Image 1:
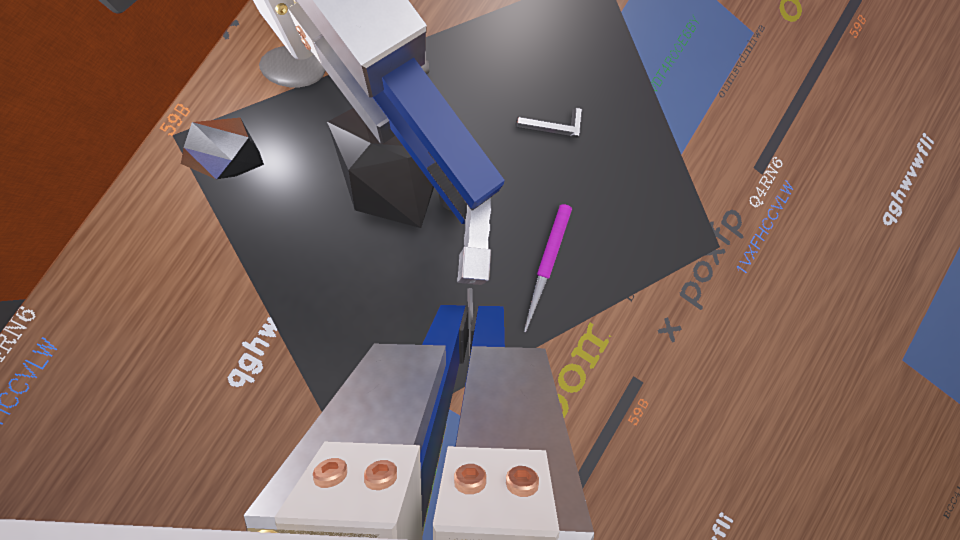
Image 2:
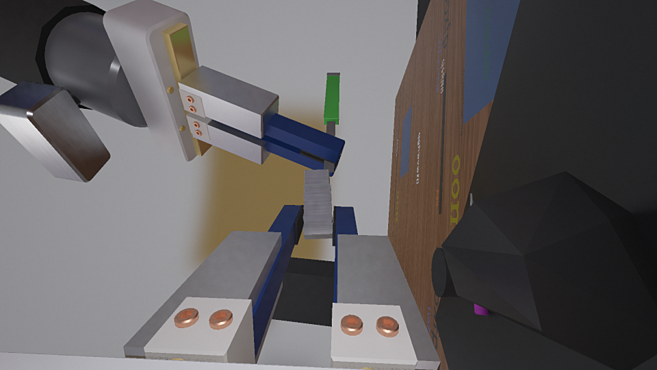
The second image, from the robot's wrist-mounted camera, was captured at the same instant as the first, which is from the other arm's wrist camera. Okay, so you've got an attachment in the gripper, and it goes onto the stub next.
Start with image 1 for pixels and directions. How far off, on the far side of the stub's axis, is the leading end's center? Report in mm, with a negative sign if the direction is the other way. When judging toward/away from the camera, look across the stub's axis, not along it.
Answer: -8
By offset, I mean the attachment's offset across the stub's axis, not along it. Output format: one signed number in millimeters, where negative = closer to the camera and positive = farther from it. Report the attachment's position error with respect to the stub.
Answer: -8
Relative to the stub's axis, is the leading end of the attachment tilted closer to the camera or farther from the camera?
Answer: closer
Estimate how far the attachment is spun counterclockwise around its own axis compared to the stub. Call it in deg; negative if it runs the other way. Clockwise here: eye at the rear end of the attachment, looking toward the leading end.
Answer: 0.4
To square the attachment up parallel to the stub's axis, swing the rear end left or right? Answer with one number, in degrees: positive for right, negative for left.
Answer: -6.4
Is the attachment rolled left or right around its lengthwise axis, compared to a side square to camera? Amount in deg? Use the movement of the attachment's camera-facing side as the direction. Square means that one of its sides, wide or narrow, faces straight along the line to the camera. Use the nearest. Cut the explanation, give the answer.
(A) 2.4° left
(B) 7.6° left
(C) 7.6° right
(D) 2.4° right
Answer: C
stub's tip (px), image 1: [469, 288]
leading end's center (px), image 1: [472, 281]
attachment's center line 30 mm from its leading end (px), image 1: [478, 207]
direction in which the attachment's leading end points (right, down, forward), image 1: [-0.07, 0.99, -0.16]
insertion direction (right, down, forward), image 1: [0.04, 1.00, -0.07]
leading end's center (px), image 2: [317, 174]
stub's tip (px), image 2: [328, 171]
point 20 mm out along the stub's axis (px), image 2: [327, 194]
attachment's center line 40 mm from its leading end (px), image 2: [318, 228]
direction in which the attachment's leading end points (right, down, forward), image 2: [-0.04, -0.83, 0.56]
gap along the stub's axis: 2 mm
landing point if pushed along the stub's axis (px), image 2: [317, 171]
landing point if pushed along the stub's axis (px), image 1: [472, 287]
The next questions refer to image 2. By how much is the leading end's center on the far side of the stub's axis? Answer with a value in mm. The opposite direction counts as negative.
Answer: 1
